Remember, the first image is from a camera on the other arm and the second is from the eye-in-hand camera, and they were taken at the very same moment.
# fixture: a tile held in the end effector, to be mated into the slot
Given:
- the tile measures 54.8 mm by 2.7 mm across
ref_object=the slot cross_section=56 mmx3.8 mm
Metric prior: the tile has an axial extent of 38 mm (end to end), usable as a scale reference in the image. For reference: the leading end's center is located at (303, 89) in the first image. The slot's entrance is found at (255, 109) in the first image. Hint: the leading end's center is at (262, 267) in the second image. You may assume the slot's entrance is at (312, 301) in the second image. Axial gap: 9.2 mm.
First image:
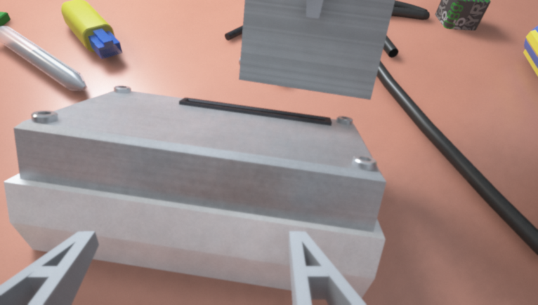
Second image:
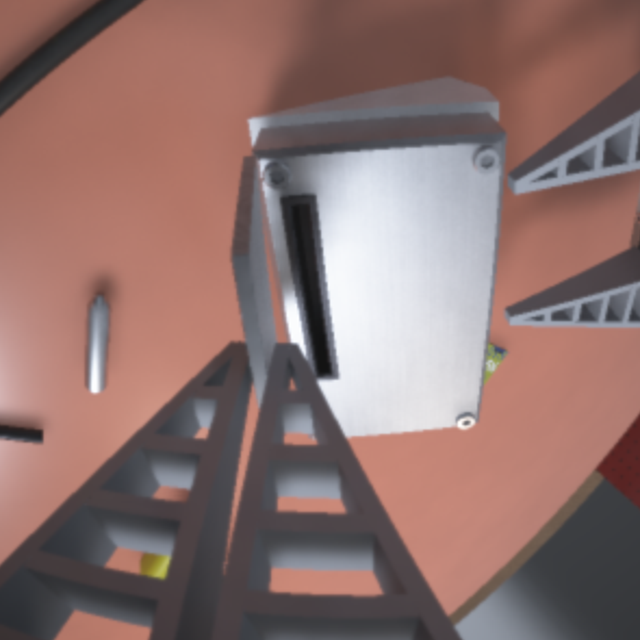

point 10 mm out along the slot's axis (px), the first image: (258, 84)
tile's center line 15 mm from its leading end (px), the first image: (309, 52)
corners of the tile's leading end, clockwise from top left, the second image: (243, 155), (256, 154), (279, 354), (268, 355)
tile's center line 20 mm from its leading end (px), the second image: (261, 323)
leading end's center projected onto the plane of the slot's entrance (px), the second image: (266, 246)
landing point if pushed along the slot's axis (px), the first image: (300, 110)
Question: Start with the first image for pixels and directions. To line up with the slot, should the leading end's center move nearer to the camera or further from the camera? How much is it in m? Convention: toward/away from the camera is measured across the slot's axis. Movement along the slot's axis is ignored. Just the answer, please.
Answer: nearer, 0.009 m
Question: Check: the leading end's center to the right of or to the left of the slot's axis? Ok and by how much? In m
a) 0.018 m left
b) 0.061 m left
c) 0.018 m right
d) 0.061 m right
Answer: c
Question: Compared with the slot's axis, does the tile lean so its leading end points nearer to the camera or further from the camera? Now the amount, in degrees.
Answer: further, 5.9 degrees
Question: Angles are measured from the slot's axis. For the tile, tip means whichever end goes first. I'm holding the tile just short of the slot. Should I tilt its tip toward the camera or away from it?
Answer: Toward the camera.
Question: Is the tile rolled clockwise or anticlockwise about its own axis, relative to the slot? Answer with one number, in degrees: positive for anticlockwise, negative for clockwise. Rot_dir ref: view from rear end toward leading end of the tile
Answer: -3.8
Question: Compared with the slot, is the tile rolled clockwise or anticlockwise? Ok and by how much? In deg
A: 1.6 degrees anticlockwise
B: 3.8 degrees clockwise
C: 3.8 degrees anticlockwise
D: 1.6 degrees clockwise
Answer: B
